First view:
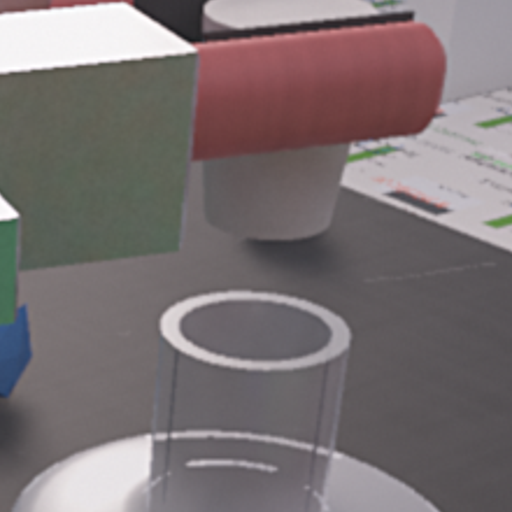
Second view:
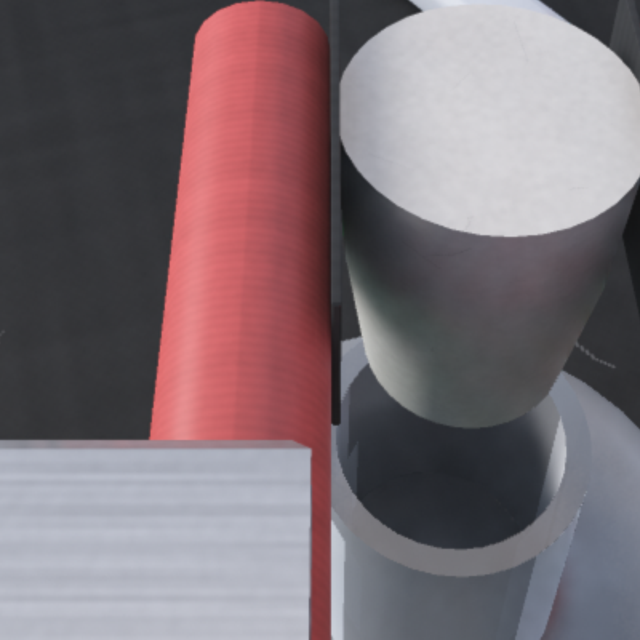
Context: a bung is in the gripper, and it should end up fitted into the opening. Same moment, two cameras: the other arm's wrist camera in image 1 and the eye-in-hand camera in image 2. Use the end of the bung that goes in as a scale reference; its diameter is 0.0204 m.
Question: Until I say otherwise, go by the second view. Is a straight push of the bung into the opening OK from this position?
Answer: Yes. It's lined up and straight, so push it straight in.
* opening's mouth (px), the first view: (254, 329)
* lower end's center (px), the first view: (266, 217)
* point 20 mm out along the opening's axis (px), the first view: (270, 193)
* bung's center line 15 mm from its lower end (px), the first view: (279, 109)
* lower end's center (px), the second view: (463, 336)
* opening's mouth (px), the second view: (450, 435)
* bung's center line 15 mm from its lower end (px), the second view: (477, 225)
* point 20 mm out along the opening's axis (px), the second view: (466, 312)
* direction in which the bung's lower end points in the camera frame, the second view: [0.00, 0.73, 0.68]
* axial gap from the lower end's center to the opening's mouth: 16.7 mm
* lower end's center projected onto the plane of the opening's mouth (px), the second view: (449, 436)
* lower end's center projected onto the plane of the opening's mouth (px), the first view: (253, 329)
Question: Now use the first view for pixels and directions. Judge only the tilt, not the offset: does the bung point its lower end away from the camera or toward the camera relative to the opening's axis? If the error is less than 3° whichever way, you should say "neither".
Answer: neither
